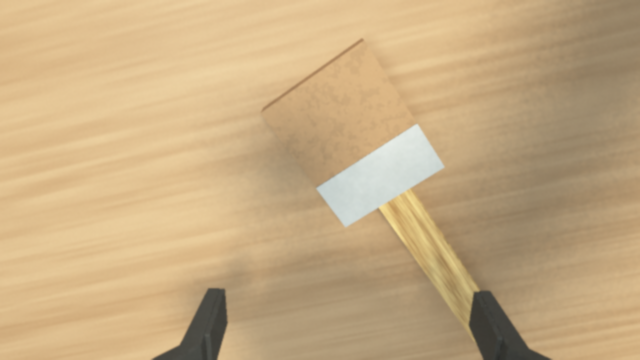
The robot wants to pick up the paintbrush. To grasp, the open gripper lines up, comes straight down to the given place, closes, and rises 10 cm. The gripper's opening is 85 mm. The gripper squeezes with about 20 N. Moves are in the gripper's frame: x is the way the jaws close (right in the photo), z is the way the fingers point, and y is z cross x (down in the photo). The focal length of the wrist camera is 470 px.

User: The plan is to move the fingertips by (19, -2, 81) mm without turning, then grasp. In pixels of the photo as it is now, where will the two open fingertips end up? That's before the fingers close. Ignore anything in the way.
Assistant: (295, 203) and (462, 204)

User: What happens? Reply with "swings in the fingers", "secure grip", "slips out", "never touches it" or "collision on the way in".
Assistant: secure grip

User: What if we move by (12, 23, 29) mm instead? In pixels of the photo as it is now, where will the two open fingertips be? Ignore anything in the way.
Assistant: (271, 308) and (472, 310)

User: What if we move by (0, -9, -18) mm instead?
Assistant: (213, 319) and (492, 322)
